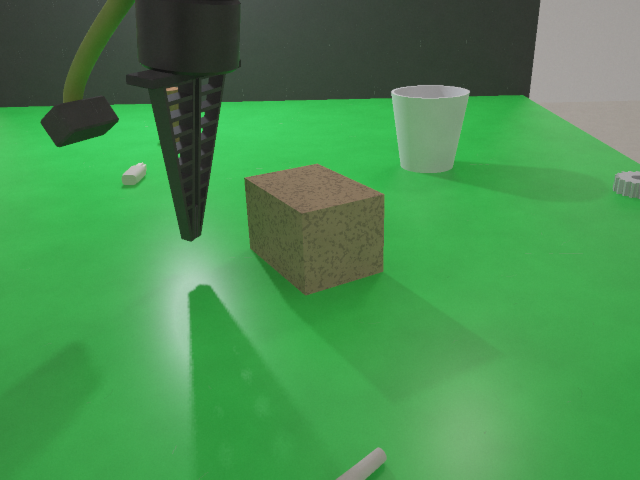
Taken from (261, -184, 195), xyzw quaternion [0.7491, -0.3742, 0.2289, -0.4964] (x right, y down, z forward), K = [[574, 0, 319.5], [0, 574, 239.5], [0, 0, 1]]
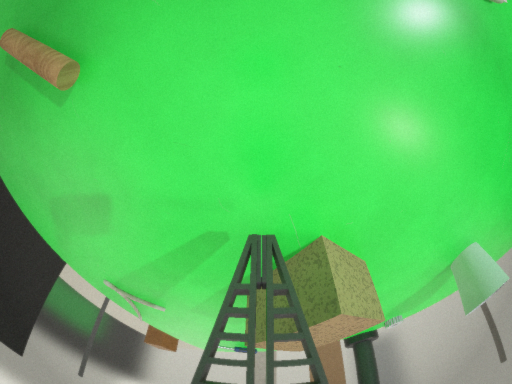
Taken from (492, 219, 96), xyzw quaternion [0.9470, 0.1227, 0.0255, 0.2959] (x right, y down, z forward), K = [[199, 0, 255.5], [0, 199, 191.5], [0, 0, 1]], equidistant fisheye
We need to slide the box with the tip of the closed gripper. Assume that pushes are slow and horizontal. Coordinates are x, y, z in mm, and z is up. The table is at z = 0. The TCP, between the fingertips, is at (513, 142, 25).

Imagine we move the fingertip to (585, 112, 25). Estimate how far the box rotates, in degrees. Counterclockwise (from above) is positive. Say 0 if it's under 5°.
-35
